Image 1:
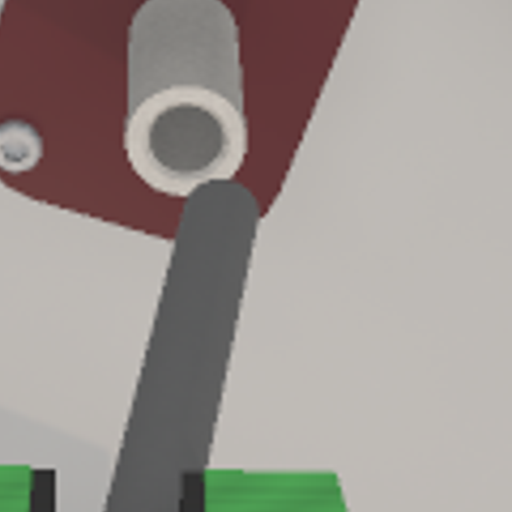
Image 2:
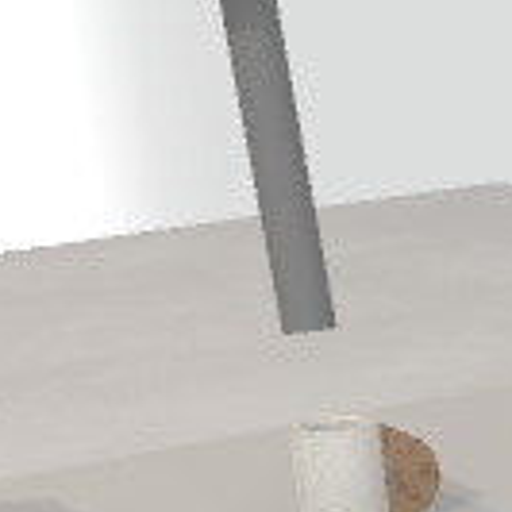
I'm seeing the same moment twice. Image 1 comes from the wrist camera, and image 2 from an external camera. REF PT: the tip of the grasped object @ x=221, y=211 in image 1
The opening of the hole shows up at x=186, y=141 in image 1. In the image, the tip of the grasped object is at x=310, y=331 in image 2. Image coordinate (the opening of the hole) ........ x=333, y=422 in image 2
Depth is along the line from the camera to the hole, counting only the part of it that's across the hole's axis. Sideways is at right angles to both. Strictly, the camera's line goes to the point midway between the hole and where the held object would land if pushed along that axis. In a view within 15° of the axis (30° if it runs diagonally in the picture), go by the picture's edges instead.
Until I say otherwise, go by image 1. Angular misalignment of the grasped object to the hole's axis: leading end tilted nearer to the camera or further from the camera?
nearer
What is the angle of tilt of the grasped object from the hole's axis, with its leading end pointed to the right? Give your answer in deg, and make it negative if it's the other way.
9
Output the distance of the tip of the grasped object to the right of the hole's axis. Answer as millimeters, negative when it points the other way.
2.8
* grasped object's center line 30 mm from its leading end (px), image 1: x=171, y=426
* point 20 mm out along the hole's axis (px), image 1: x=189, y=247
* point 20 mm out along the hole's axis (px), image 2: x=311, y=266
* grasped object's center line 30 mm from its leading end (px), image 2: x=263, y=84
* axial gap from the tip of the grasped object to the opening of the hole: 12.5 mm
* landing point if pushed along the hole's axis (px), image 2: x=323, y=428
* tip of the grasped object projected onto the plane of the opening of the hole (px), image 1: x=218, y=148
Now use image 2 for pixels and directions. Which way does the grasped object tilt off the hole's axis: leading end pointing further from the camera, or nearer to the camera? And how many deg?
nearer, 9°
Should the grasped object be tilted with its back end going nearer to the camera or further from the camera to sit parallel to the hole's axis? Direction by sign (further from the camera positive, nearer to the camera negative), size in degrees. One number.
-9
